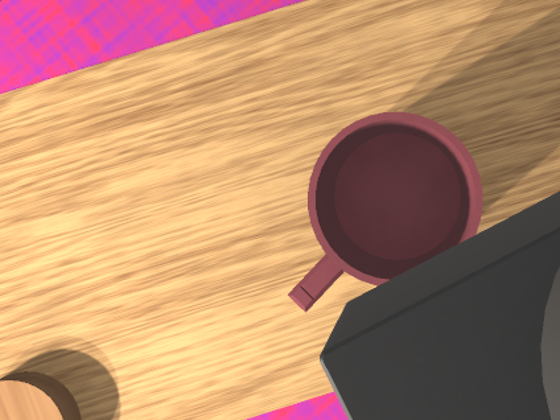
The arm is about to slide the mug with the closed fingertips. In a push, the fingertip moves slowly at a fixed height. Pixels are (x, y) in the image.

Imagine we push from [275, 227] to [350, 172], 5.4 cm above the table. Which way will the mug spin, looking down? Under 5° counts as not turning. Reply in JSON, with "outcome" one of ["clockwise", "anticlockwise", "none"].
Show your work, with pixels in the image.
In the image, it goes mostly right.
The center of mass is at [388, 205].
The push's line passes above the center of mass.
Pushing right, above the center of mass, turns it clockwise.
Answer: {"outcome": "clockwise"}
